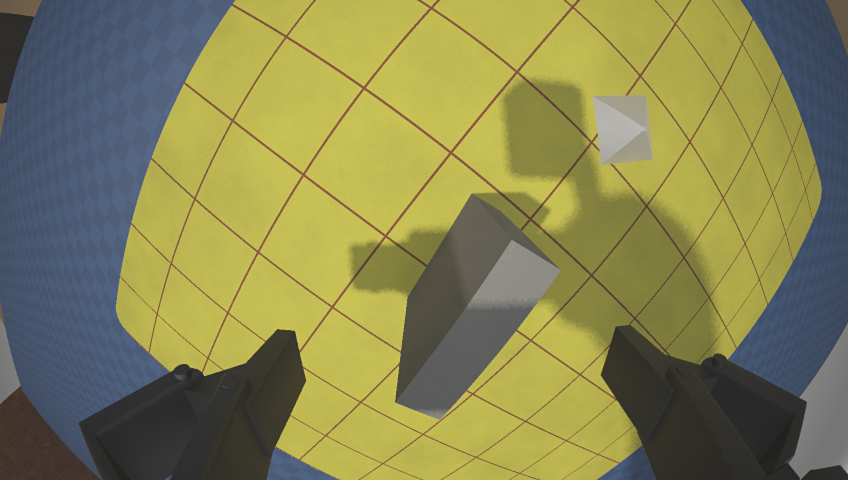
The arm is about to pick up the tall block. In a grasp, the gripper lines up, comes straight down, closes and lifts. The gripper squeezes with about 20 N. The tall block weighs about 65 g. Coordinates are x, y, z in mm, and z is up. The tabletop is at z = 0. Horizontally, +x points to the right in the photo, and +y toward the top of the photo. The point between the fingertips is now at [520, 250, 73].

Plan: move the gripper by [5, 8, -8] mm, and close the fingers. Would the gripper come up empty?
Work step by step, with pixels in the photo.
Open fingertips: [320, 323] and [616, 317]
Their height above the table: 66 mm
Way in: clear.
The fingers overlap it by 8 mm from their tips.
Width at the pads: 28 mm
Once gripped, the pads press on it head-on.
Weight: about 65 g
Center of mass: [459, 288], 2 mm horizontally from the middle of where it's gripped
The pads can hold that.
Answer: No.

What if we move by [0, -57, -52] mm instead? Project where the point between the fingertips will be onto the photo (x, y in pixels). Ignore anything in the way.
[445, 387]

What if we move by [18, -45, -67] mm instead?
[478, 352]

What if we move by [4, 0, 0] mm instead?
[476, 363]

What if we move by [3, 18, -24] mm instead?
[466, 274]
